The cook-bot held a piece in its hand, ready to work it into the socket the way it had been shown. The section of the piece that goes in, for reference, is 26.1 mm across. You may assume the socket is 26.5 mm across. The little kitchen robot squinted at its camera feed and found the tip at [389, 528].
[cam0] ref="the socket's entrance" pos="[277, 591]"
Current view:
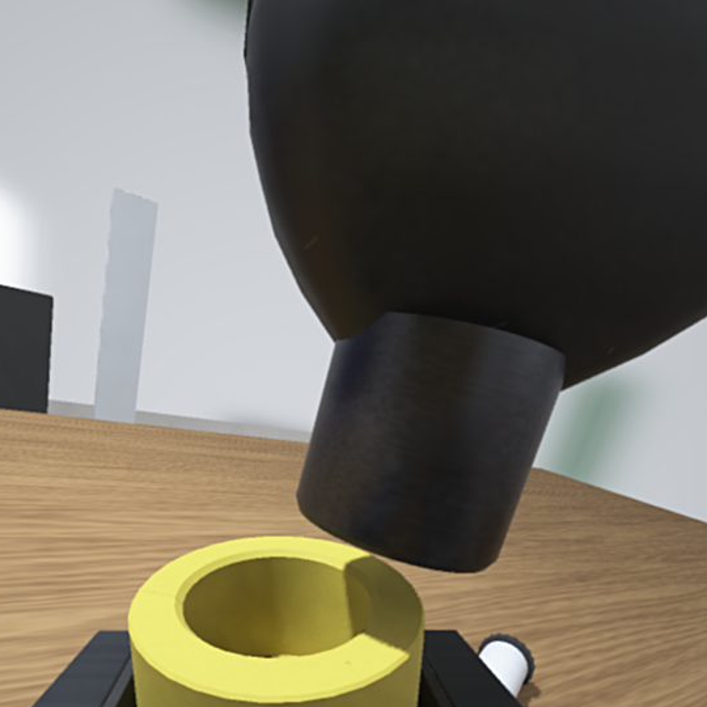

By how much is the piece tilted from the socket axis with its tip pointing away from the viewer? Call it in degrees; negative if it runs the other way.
-5

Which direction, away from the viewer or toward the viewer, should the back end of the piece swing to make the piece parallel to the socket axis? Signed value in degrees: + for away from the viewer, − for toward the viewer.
-5

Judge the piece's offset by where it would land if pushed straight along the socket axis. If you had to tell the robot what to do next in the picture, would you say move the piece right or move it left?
I'd say move it left.

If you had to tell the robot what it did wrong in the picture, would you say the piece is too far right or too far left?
I'd say it's too far right.

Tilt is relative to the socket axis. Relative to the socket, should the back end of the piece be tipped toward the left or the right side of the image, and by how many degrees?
Toward the left side, 13 degrees

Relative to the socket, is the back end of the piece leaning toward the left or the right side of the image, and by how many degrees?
Toward the right side, 13 degrees

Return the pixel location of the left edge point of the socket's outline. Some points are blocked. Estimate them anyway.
[187, 585]

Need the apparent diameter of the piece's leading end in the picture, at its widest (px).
199

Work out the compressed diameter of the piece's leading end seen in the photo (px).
48

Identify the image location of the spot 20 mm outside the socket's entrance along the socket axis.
[276, 452]

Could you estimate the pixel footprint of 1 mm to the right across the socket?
7.0

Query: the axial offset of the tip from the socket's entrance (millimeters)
10

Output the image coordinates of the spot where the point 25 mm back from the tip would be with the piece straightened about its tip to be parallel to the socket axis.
[403, 328]

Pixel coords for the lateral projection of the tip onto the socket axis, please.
[277, 524]

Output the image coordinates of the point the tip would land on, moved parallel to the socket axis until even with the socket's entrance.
[384, 596]
